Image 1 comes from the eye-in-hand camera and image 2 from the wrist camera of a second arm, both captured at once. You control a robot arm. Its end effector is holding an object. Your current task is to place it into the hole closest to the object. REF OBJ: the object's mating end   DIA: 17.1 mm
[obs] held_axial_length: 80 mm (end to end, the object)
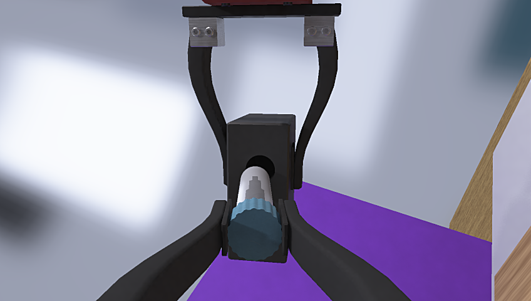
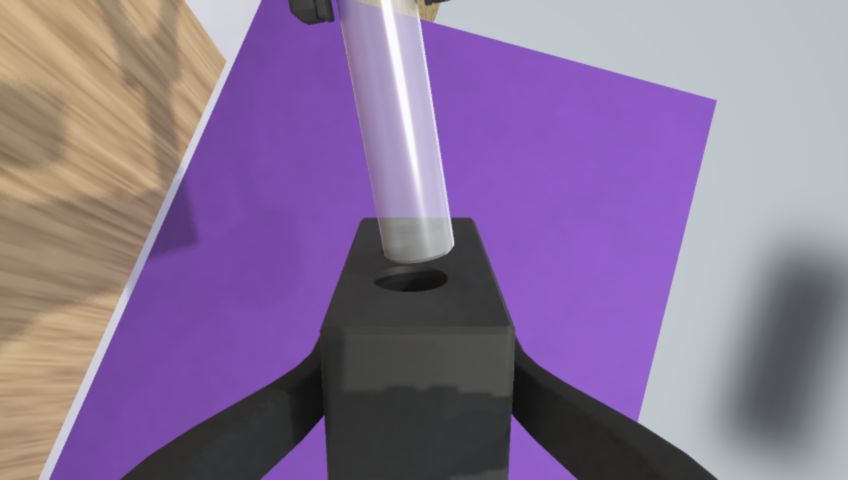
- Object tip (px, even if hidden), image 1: (255, 180)
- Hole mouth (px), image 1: (260, 169)
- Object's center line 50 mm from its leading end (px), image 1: (254, 208)
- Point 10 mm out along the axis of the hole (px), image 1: (257, 173)
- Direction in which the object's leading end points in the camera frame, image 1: [-0.03, -0.18, 0.98]
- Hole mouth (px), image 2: (410, 278)
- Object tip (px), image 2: (419, 252)
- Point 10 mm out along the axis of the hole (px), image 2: (409, 237)
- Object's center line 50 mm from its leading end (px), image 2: (383, 37)
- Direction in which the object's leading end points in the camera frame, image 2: [0.16, 0.95, 0.27]
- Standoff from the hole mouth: 4.7 mm
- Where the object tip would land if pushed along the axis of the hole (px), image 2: (419, 270)
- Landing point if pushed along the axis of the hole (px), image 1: (256, 178)
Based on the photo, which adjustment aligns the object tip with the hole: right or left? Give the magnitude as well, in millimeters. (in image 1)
Right, 2.4 mm
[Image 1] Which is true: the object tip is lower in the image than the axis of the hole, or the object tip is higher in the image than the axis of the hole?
Lower
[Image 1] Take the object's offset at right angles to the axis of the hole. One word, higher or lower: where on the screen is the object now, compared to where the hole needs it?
lower
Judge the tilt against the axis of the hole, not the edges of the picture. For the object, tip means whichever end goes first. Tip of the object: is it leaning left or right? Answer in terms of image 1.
Left.
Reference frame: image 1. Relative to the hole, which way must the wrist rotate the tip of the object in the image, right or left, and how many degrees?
Right, 9 degrees
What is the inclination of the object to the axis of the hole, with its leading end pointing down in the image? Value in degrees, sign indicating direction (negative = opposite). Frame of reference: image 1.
0
